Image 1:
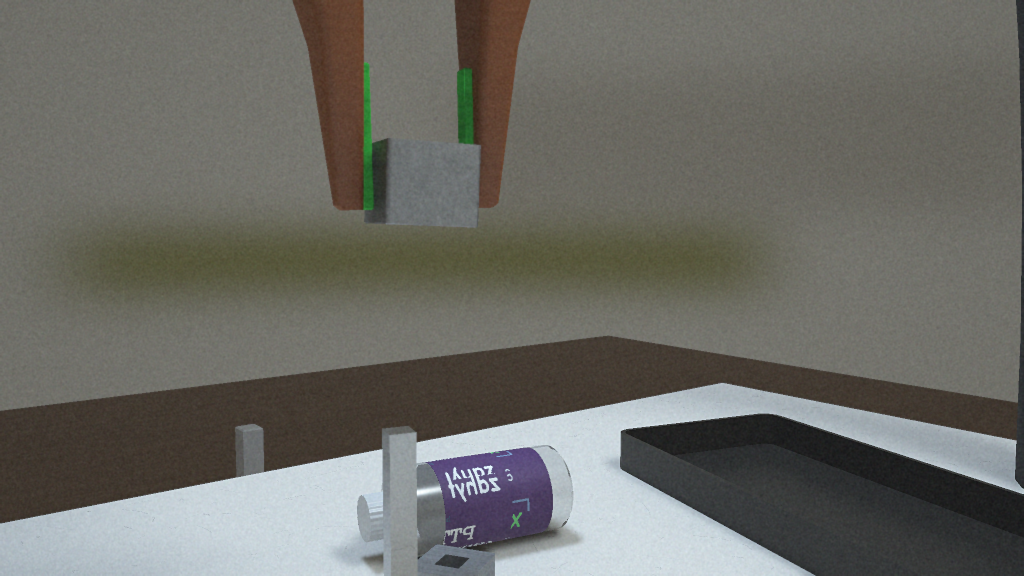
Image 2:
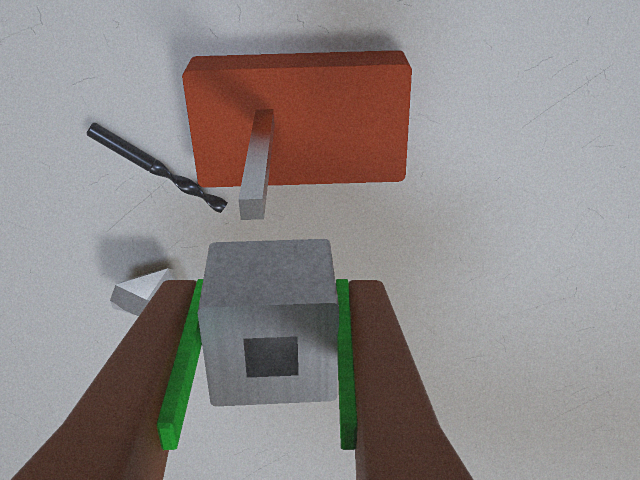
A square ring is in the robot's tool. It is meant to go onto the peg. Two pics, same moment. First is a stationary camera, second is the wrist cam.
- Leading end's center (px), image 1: (419, 225)
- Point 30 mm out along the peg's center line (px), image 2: (241, 275)
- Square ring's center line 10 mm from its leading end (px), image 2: (271, 321)
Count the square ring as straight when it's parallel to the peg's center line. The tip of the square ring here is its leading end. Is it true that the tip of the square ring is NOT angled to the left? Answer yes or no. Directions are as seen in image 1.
no
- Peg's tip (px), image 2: (251, 209)
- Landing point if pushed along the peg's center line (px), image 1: (421, 417)
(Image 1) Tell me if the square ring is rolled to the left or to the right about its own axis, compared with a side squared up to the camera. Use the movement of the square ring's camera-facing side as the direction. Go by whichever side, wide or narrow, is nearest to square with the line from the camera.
Right
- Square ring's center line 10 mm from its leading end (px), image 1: (420, 184)
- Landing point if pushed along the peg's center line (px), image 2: (280, 177)
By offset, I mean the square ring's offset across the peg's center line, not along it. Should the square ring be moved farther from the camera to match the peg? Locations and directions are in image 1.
No
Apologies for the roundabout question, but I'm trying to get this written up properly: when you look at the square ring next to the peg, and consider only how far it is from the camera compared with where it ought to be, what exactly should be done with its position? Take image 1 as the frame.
Move it closer to the camera
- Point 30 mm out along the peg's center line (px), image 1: (397, 302)
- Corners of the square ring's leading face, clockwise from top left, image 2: (208, 241), (330, 237), (329, 329), (219, 334)
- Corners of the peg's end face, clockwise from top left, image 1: (382, 428), (408, 425), (416, 432), (389, 435)
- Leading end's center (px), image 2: (272, 288)
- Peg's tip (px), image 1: (399, 430)
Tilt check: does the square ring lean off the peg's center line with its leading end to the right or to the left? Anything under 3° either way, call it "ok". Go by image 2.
ok
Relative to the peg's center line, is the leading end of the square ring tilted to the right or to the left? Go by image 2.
Left
